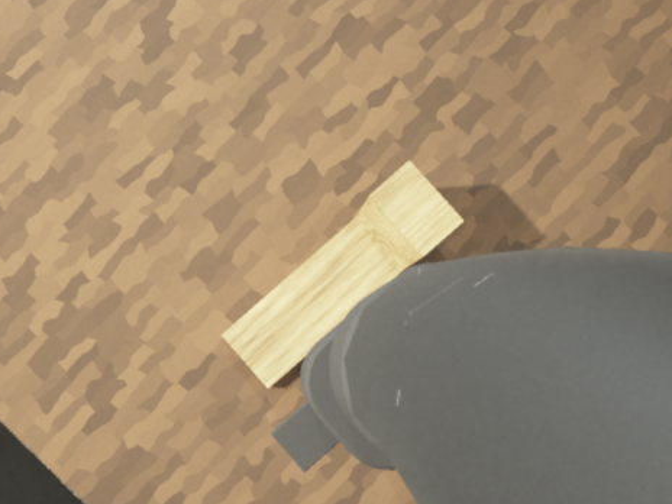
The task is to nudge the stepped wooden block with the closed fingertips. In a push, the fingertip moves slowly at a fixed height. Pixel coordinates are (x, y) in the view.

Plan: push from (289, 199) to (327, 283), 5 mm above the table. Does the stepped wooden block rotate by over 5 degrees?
Yes
